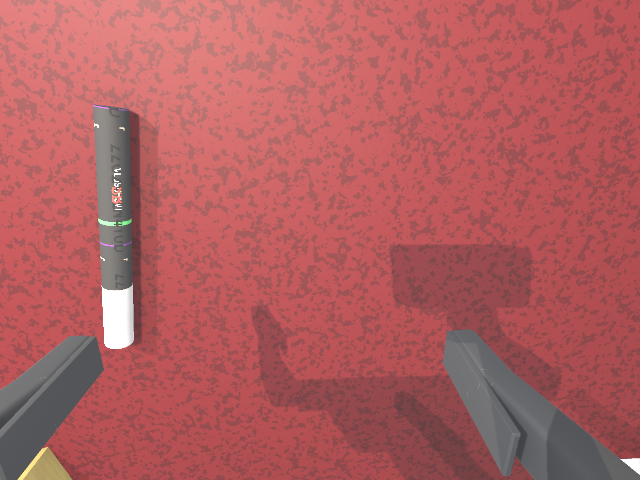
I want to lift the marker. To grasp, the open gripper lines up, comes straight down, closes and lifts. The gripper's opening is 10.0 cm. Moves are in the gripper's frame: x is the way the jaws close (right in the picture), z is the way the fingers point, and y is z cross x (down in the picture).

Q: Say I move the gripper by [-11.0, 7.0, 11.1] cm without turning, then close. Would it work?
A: Yes
